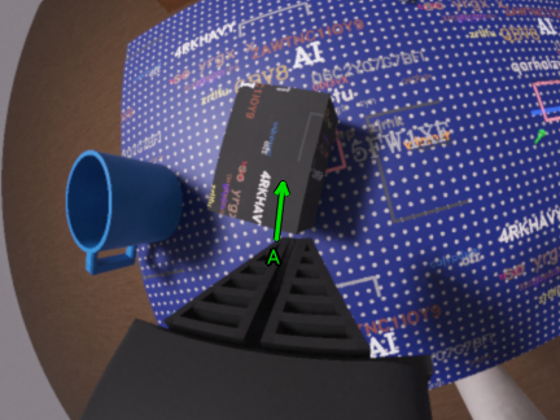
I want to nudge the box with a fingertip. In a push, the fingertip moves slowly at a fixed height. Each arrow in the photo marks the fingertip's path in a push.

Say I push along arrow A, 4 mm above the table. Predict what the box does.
It slides along with almost no turn.
